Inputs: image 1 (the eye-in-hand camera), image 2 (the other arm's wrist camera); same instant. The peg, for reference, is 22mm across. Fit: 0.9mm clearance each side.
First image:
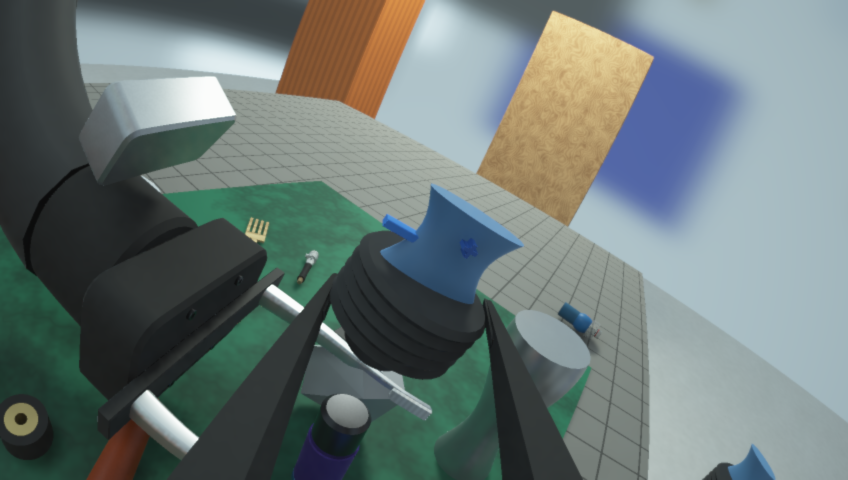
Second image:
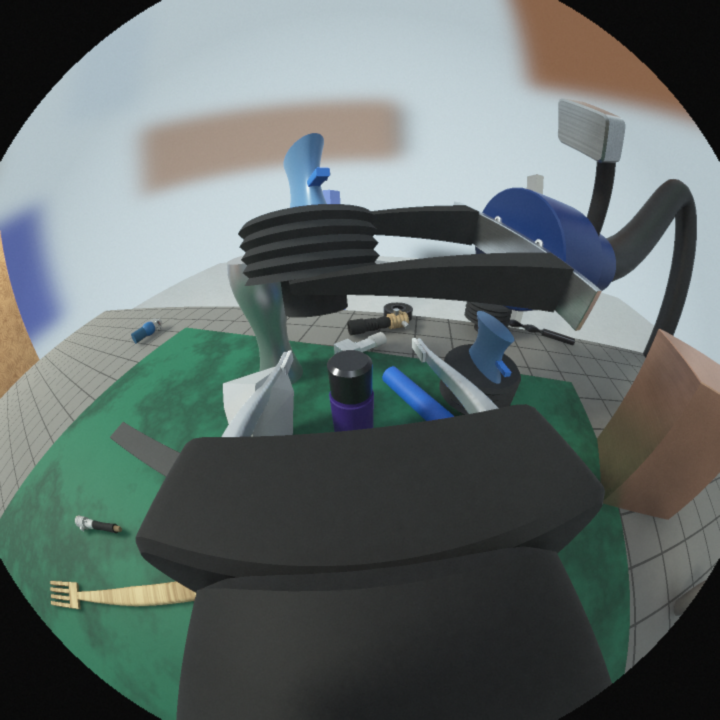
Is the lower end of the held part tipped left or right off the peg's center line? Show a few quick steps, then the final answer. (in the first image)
Lower end at (373, 345)
50 mm back along its center line: (449, 253)
If it were straight, that would be at (422, 239)
The difference has a component of 31.3 px right
At about 2.91 px/mm, that's 31.3 / 2.91 = 10.8 mm
Its top leans asin(10.8 / 50) = 12° that way, so its lower end points left
Answer: left

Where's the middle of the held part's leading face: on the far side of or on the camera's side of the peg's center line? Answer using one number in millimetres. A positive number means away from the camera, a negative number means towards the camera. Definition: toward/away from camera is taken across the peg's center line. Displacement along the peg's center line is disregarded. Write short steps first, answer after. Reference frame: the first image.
The first image: lower end at (373, 345), peg at (347, 410)
The second image: lower end at (316, 310), peg at (349, 359)
Let g be the gap along the axis, d the offset away from the first image's camera, and s the offset to the right in the first image
s ≈ -1.9 mm
In the first image it looks 27.9 mm out along the axis: 0.67 g + 0.74 d + 0.01 s = 27.9
In the second image it looks -12.5 mm across the axis (right is positive): -1.0 d - 0.04 s = -12.5
Solving: g = 27.8 mm, d = 12.6 mm
Answer: +12.6
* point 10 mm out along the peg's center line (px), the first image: (354, 395)
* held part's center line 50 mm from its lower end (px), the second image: (304, 192)
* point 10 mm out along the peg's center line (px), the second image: (348, 341)
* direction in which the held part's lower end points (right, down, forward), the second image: [0.08, 0.92, 0.38]
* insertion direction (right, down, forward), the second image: [0.03, 0.82, 0.57]
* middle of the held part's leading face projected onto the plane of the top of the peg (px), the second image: (323, 364)
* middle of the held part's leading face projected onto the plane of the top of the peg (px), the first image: (352, 389)
